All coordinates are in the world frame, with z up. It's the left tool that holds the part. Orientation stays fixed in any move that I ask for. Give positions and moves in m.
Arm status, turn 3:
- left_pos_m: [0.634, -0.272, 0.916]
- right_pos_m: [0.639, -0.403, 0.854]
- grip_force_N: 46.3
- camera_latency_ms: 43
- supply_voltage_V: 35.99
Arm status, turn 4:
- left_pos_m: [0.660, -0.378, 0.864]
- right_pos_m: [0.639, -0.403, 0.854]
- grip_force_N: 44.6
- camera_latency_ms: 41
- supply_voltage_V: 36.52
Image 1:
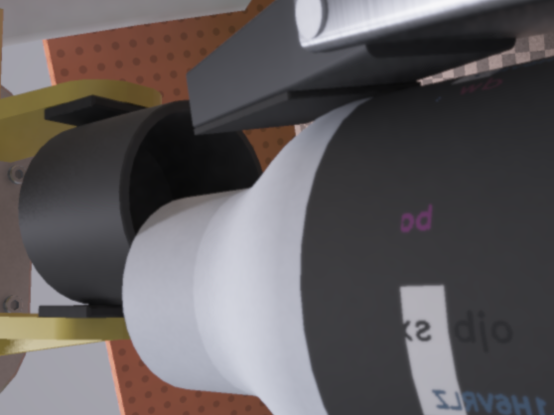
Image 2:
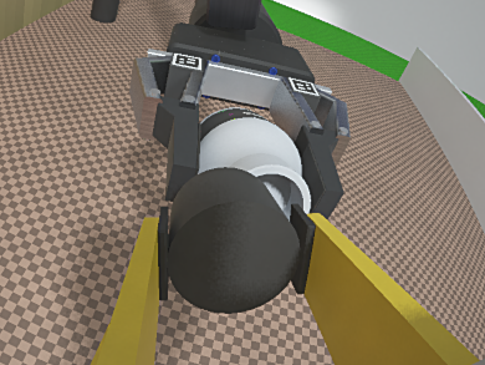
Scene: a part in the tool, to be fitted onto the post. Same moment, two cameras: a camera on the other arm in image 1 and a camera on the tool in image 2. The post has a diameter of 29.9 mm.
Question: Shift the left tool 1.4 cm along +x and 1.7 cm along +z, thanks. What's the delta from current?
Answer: [0.014, 0.000, 0.017]

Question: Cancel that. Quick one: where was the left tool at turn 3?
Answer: [0.634, -0.272, 0.916]

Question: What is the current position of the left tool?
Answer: [0.660, -0.378, 0.864]
